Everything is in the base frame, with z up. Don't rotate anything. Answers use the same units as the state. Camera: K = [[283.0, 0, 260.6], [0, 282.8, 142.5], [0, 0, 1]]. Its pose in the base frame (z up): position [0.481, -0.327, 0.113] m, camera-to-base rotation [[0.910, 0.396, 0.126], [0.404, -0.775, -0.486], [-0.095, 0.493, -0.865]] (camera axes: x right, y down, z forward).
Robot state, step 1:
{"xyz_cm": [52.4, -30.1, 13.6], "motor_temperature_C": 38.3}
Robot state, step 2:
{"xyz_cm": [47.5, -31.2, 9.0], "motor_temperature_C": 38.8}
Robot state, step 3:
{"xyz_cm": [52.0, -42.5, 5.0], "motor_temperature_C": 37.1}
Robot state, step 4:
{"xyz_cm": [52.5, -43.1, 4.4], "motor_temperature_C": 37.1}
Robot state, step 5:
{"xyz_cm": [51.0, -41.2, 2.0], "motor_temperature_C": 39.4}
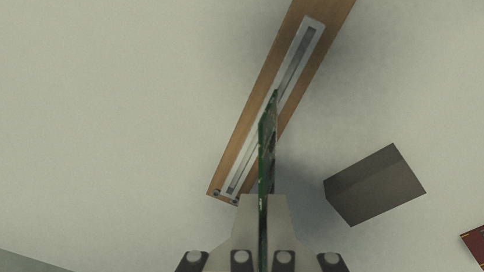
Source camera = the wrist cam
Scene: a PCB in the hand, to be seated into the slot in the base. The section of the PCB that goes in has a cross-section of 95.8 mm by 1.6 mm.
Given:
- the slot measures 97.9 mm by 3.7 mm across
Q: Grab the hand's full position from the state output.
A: [51.0, -41.2, 2.0]
